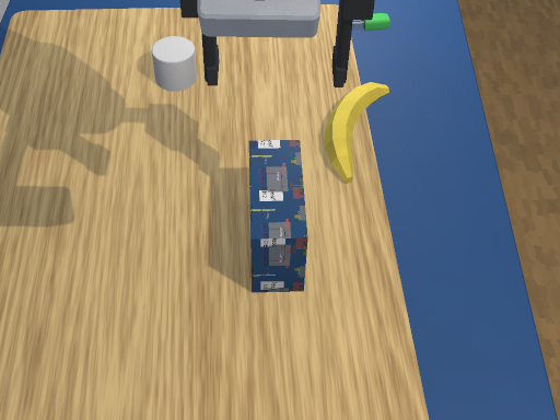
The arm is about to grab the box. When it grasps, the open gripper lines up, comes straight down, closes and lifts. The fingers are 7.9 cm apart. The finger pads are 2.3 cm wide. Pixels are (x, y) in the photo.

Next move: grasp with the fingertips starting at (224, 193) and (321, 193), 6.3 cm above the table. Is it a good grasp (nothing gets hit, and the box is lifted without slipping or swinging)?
Yes.
